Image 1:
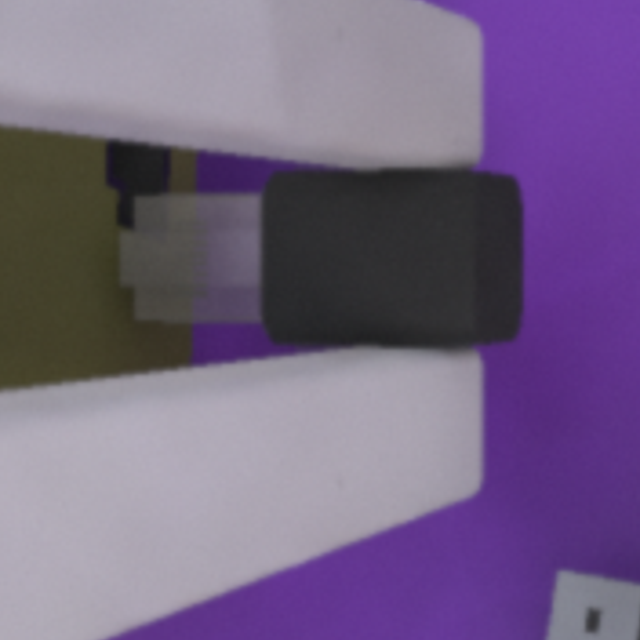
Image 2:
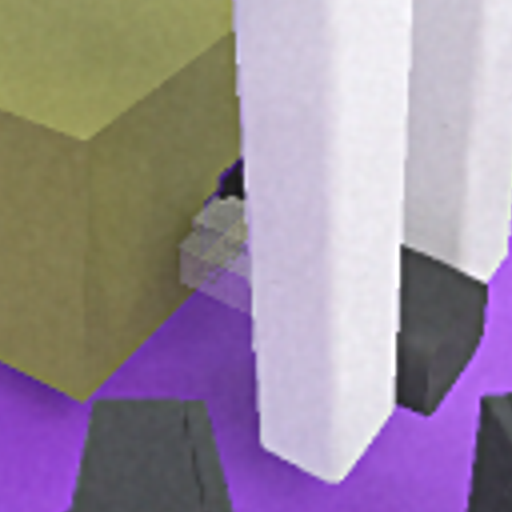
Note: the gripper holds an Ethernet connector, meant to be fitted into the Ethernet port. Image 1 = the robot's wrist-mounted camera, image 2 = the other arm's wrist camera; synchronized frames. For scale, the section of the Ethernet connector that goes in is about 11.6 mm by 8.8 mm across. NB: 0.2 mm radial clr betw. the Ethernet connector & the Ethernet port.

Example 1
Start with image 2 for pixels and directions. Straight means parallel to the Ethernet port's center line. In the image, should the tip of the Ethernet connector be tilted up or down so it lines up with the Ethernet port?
down

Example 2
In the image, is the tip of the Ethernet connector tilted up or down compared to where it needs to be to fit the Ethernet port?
up

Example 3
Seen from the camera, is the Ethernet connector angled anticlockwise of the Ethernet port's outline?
Yes

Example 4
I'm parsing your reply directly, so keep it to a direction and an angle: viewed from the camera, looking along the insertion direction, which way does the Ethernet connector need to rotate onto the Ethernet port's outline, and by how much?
clockwise 10°

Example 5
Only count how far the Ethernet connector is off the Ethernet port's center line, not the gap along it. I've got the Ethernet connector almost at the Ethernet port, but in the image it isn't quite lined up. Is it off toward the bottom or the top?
bottom

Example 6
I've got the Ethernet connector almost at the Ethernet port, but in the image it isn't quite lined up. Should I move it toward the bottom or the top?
top

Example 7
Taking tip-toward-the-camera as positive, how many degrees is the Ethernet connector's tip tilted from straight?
-4 degrees

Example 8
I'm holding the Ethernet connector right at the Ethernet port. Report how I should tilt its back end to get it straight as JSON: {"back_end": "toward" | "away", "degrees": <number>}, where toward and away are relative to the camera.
{"back_end": "away", "degrees": 4}

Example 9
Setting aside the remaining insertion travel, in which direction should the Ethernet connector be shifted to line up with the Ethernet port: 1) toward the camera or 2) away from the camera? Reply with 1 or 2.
2

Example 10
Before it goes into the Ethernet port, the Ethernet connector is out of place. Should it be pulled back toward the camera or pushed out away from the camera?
Pushed out
